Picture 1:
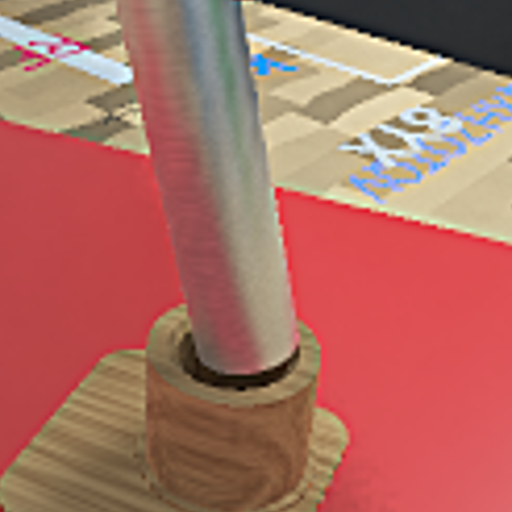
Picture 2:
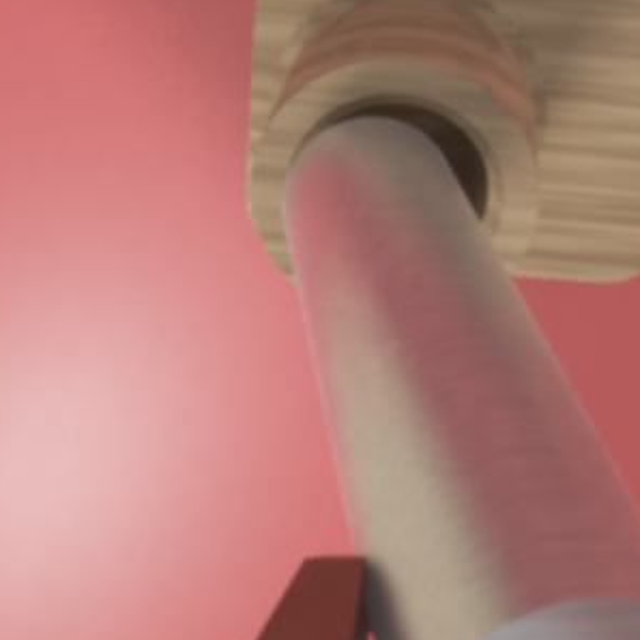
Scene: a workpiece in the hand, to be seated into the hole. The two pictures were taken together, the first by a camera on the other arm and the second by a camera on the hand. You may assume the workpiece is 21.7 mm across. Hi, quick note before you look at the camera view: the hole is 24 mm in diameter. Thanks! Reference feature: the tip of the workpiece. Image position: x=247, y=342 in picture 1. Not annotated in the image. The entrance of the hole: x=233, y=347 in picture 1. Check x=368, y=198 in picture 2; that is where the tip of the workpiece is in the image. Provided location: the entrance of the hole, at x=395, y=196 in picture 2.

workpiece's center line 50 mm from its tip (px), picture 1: x=203, y=127
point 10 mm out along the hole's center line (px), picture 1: x=235, y=309
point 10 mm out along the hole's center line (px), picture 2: x=389, y=230
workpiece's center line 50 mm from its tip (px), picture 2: x=443, y=398
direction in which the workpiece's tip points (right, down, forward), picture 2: [-0.24, -0.26, 0.93]
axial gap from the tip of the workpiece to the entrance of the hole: 3.0 mm
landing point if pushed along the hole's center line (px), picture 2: x=370, y=189
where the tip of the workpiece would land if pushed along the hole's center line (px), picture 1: x=246, y=353

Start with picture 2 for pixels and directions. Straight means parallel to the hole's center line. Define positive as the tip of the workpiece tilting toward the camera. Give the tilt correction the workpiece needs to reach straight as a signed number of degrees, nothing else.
5

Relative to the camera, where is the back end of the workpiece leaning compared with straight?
Toward the camera

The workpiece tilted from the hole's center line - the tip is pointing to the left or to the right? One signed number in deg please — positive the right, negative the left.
-12

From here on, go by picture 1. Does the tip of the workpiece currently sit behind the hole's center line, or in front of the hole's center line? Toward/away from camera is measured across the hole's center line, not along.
in front
